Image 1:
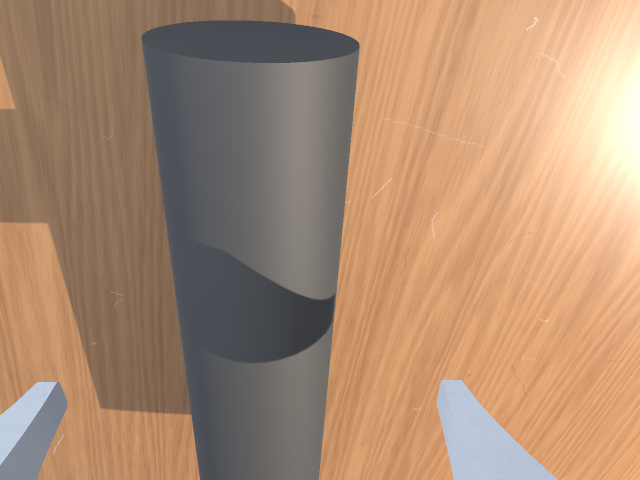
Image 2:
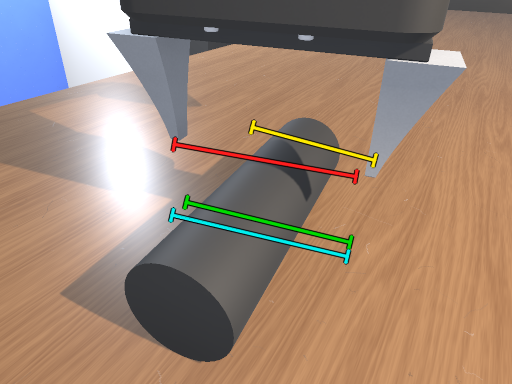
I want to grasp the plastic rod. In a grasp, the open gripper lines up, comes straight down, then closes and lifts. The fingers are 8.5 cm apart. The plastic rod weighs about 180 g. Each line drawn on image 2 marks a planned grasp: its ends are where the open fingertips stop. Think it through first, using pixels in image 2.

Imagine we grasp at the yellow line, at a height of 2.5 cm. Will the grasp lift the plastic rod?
Open fingertips: (252, 127) and (374, 160)
Way in: clear.
The fingers overlap it by 1.7 cm from their tips.
They meet a corner or a slope.
That's too steep for friction to hold.
Answer: No
